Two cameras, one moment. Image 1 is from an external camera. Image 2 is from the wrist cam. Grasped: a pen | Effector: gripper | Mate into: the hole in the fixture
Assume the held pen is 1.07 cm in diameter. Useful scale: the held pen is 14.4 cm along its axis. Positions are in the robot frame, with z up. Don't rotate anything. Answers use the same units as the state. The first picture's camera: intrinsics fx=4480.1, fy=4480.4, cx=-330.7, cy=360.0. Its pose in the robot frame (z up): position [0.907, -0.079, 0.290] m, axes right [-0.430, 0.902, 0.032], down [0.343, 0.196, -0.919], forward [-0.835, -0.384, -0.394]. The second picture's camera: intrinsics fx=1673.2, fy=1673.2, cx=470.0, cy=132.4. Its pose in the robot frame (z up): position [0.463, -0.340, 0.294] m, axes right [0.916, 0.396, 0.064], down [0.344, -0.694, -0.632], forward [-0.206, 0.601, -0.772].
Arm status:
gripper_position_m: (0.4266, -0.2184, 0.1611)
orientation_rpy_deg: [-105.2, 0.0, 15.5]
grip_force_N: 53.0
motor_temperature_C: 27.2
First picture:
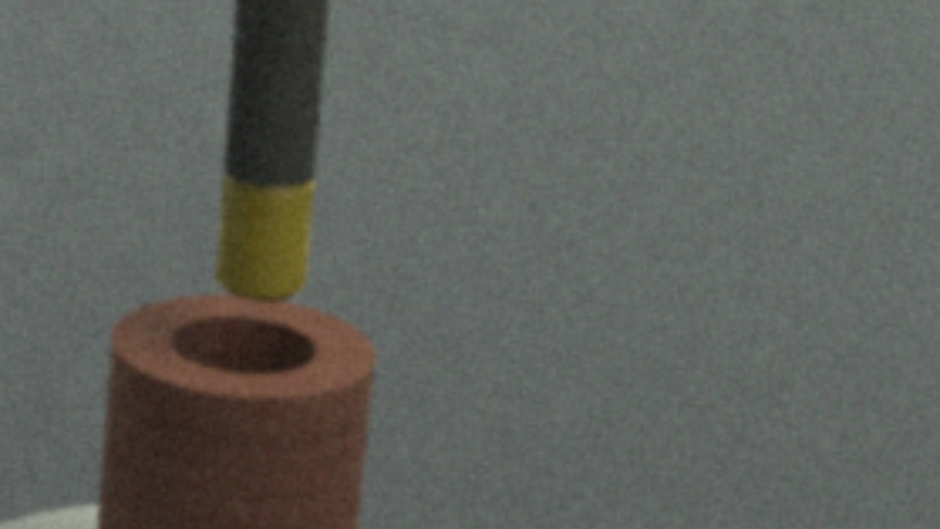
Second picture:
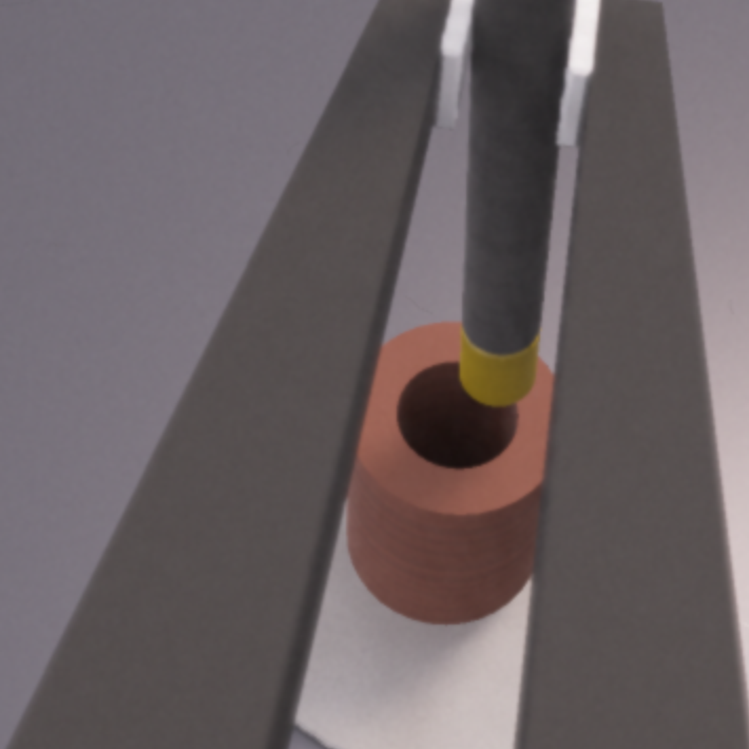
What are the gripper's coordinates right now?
(0.4266, -0.2184, 0.1611)
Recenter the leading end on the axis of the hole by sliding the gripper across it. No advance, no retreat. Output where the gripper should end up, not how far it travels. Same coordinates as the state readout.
(0.4223, -0.2212, 0.1611)
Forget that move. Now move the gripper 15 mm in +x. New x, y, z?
(0.4416, -0.2184, 0.1611)
